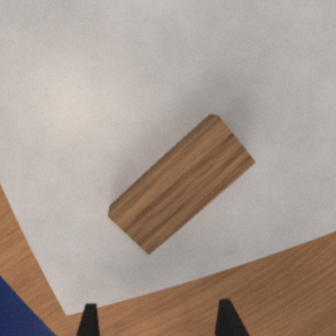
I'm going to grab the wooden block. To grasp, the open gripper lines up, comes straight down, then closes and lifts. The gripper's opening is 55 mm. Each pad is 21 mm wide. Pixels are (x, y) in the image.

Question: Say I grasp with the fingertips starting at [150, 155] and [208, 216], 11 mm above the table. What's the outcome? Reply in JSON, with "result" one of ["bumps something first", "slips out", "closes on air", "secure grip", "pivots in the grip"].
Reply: {"result": "secure grip"}
